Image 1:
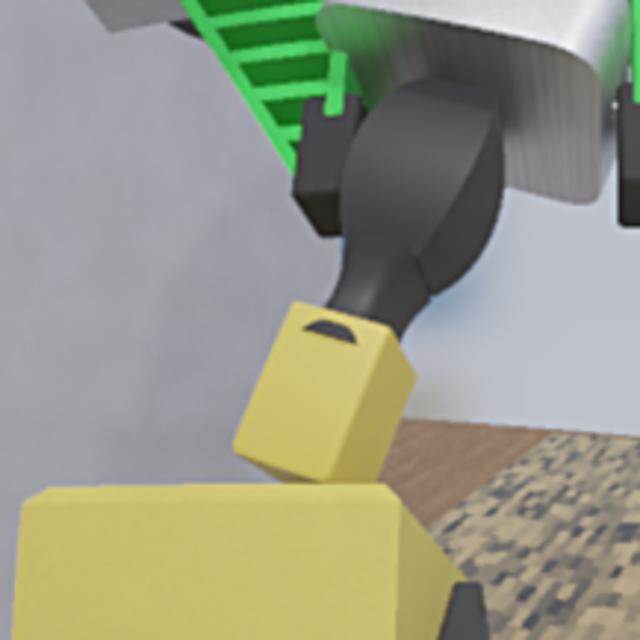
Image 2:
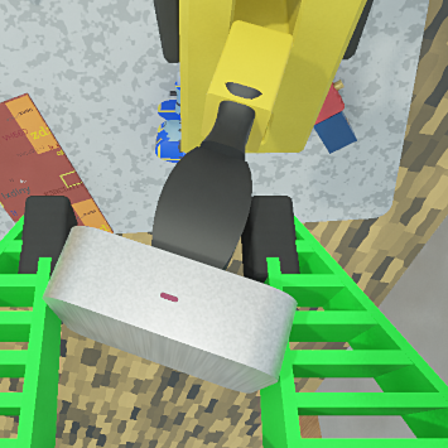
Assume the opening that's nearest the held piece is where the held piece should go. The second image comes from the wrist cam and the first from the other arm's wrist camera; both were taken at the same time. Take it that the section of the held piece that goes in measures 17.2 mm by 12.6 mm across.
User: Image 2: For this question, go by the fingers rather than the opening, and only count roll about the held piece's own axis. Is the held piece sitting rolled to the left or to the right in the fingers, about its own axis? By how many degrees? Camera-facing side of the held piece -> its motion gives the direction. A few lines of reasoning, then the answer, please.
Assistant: Across its leading end, its midline runs from [230, 45] to [285, 60]
Square in the fingers, that would run from [230, 45] to [285, 60]
So it's rolled about 0°
Answer: 0°
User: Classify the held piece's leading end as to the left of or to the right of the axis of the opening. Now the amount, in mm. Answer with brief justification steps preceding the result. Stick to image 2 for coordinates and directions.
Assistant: Leading end at [257, 52], opening at [265, 22]
Gap along the axis ≈ 5.3 mm
Pushed straight in, it lands at [256, 32]
Its miss has a component of 9.4 px to the left
Scale that way ≈ 4.81 px/mm
Offset = 9.4 / 4.81 = 2.0 mm
Answer: 2.0 mm left
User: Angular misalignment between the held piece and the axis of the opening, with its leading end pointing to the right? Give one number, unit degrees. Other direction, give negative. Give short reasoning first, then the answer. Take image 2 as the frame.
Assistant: Leading end at [257, 52]
50 mm back along its center line: [184, 270]
If it were straight, that would be at [273, 285]
The difference has a component of 87.3 px to the left
At about 5.61 px/mm, that's 87.3 / 5.61 = 15.6 mm
Its back end leans asin(15.6 / 50) = 18° that way, so its leading end points to the right
Answer: 18
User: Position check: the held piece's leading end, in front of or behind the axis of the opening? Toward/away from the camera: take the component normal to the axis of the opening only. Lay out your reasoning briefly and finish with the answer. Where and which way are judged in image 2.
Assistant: Image 2: leading end at [257, 52], opening at [265, 22]
Image 1: leading end at [300, 482], opening at [277, 522]
Let g be the gap along the axis, d the offset away from image 2's camera, and s the offset to the right in image 2
s ≈ -2.0 mm
In image 2 it looks 5.9 mm out along the axis: 0.78 g + 0.62 d + 0.01 s = 5.9
In image 1 it looks 4.8 mm out along the axis: 0.99 g - 0.16 d - 0.02 s = 4.8
Solving: g = 5.3 mm, d = 2.9 mm
Answer: behind
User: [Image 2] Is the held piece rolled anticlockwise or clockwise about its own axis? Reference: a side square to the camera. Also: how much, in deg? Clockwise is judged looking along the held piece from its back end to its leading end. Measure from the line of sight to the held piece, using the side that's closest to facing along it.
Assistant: 2° anticlockwise
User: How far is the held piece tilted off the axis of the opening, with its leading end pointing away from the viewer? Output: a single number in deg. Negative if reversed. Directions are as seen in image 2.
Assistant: 4
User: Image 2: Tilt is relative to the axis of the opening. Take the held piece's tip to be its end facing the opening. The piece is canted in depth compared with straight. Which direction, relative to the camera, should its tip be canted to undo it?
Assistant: Toward the camera
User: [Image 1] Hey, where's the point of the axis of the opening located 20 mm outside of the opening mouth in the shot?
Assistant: [291, 354]
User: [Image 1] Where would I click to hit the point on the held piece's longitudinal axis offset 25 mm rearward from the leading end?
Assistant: [379, 292]
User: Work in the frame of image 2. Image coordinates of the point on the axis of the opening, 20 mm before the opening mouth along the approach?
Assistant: [271, 104]
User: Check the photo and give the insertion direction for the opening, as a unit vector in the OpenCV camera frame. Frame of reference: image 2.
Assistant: [0.01, -0.93, 0.38]
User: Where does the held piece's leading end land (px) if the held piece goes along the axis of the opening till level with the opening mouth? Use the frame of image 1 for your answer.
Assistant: [297, 527]
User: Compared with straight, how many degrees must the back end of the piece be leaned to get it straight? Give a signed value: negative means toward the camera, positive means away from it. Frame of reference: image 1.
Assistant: +7°
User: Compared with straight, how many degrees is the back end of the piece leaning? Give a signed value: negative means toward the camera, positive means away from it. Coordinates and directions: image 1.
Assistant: -7°
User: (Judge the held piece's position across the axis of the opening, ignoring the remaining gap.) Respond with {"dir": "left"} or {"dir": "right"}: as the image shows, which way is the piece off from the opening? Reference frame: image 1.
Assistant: {"dir": "right"}
